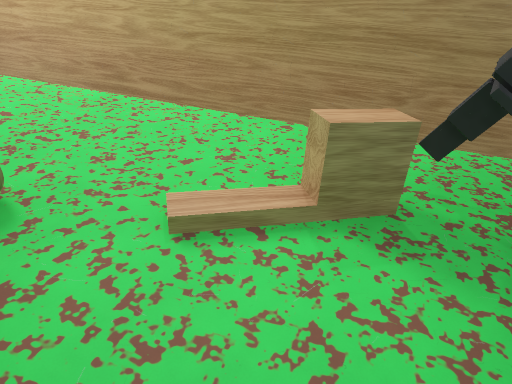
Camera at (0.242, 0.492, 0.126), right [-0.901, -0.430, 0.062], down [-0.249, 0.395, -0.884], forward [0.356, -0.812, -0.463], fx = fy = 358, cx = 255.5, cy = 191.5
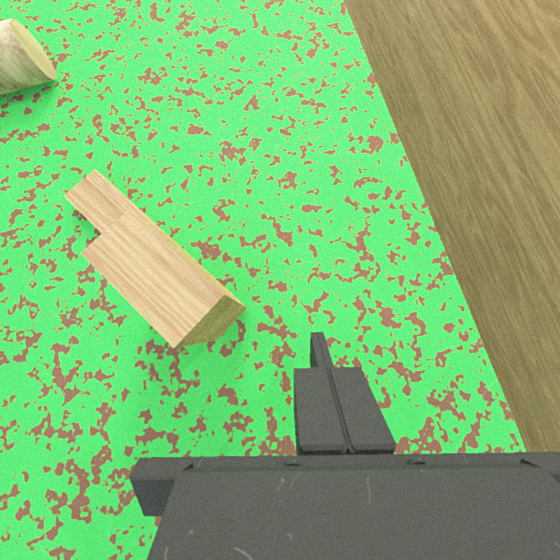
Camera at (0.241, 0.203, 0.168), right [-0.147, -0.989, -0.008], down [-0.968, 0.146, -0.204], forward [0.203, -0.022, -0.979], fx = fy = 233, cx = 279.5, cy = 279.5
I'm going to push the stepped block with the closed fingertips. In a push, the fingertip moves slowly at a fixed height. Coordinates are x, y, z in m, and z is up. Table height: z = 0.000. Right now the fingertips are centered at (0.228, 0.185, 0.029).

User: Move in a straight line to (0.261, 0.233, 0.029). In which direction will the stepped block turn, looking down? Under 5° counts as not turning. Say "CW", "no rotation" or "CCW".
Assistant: no rotation
